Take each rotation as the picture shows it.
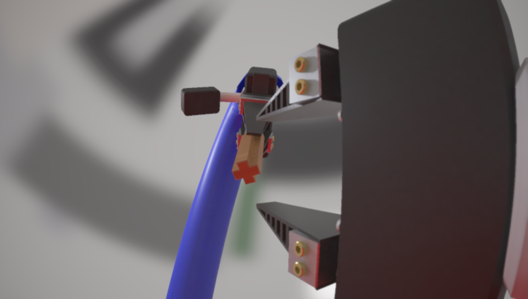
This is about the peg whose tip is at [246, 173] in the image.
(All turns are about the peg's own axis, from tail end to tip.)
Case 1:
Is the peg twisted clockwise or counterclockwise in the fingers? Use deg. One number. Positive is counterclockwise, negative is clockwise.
24
